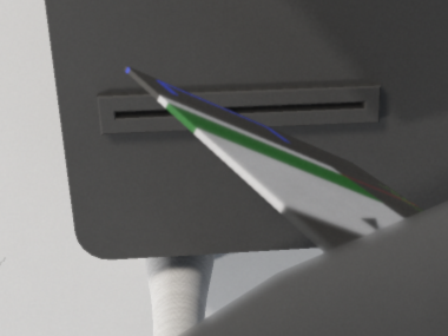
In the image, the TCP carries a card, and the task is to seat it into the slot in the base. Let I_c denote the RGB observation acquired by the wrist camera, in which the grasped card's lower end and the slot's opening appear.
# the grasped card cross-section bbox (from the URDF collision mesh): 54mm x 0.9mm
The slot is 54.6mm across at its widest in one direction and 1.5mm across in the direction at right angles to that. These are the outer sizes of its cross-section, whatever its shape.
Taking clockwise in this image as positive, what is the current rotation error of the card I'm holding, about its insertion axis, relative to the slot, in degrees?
+29°

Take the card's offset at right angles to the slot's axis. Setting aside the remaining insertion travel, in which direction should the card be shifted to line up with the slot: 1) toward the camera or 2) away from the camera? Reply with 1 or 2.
2

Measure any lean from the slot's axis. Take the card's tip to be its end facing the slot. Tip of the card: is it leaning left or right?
Left.

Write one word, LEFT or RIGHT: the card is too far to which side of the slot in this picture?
RIGHT

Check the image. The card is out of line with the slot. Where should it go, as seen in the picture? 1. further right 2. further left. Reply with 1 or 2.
2

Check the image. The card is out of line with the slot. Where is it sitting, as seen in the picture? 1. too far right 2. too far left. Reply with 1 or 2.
1
